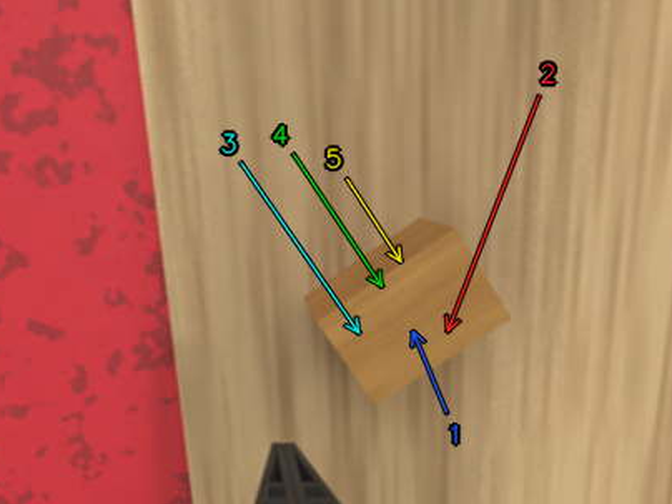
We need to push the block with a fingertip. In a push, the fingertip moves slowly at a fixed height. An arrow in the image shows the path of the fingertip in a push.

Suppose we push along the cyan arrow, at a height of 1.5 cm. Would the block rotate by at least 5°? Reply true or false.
true
